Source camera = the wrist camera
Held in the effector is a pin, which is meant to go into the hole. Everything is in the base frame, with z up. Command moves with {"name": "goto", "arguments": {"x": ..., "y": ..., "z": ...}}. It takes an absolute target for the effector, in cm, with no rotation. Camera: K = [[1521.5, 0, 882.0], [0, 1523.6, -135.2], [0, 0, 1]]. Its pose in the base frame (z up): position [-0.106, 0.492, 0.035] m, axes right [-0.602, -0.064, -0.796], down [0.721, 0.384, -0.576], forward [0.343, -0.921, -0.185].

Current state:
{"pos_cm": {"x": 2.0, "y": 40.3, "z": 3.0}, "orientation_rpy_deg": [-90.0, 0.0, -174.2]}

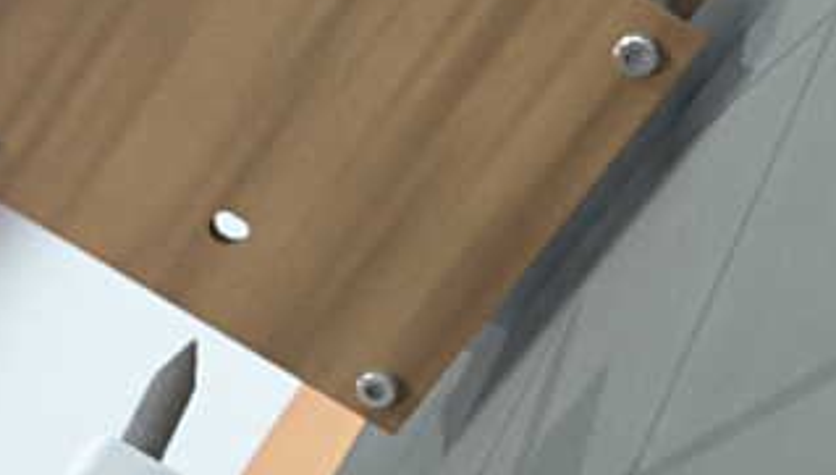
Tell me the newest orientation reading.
[-90.0, 0.0, -174.2]
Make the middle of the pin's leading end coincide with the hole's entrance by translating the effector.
{"name": "goto", "arguments": {"x": 3.2, "y": 37.6, "z": 3.4}}
